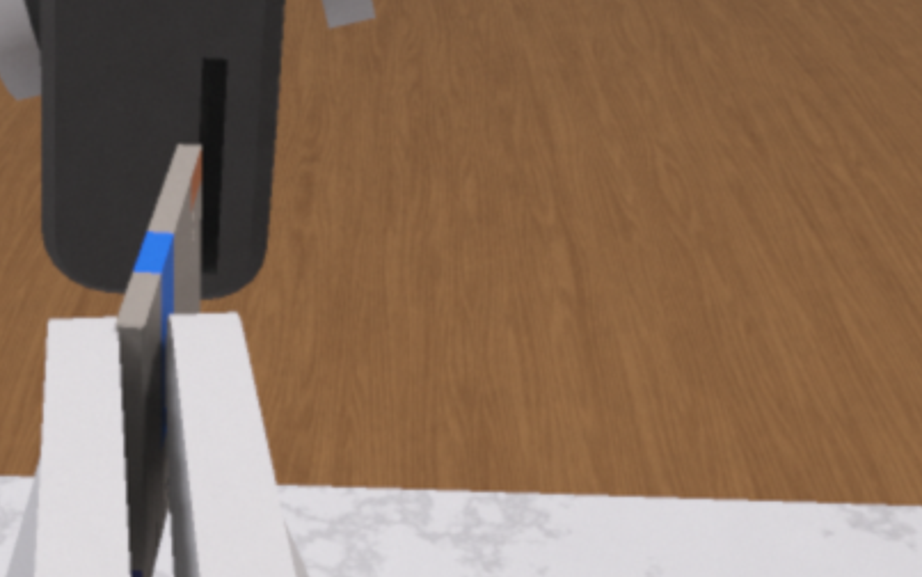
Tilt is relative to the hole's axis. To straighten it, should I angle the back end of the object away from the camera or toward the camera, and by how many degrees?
Away from the camera, 4 degrees

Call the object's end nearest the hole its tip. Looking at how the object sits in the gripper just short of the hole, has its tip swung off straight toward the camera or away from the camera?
Its tip has swung 4° away from the camera.

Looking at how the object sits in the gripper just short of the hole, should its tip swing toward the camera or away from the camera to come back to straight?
Its tip should swing 4° toward the camera.

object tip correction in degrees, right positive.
-3

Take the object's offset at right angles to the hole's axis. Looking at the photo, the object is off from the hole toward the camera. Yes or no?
No

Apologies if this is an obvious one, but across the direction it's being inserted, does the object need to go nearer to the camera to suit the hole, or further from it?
nearer

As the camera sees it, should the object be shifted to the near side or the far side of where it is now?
the near side

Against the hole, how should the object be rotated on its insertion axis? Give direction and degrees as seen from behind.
Clockwise 2°

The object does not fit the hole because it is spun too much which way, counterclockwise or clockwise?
counterclockwise
